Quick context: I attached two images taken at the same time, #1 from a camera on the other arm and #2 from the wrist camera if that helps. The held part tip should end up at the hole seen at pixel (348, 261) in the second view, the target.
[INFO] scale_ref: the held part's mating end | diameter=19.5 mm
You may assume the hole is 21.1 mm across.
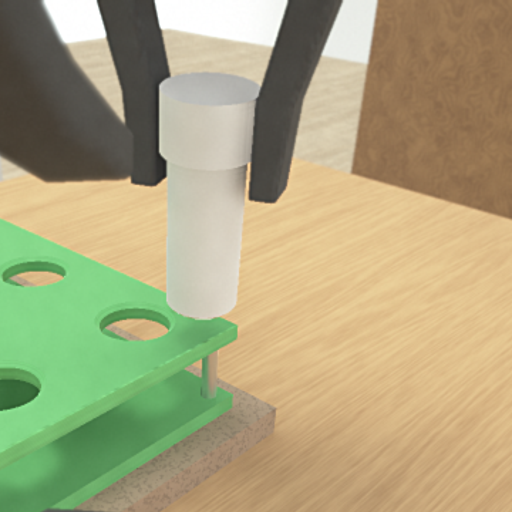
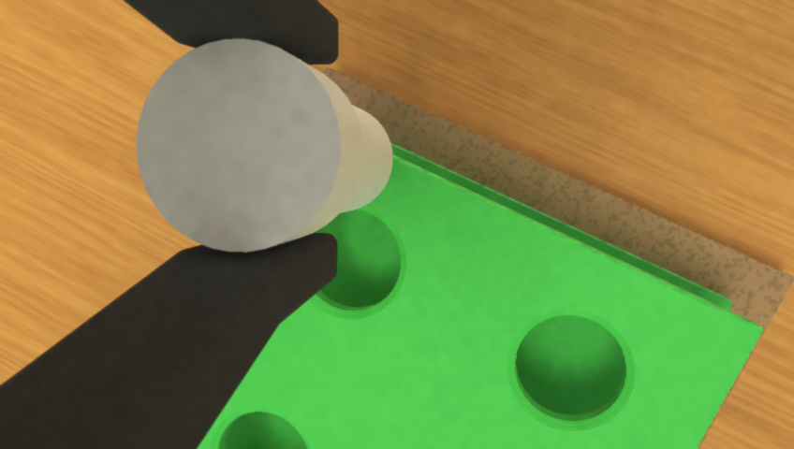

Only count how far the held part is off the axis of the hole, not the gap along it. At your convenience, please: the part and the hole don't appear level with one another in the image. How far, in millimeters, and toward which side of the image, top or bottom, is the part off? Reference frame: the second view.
Toward the top, 19.5 mm
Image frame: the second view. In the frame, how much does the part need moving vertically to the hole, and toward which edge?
19.5 mm, toward the bottom edge
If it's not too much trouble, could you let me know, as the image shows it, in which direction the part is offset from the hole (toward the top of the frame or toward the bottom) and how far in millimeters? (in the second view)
Toward the top of the frame, 19.5 mm
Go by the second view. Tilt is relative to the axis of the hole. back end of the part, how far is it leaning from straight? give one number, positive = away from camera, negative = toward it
-5°
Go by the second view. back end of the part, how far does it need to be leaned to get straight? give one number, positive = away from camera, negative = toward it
+5°
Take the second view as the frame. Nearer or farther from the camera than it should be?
nearer
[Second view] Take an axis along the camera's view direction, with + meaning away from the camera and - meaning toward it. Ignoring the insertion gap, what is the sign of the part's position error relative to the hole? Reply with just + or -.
-
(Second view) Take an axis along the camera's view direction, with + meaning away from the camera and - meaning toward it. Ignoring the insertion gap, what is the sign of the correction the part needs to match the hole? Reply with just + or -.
+
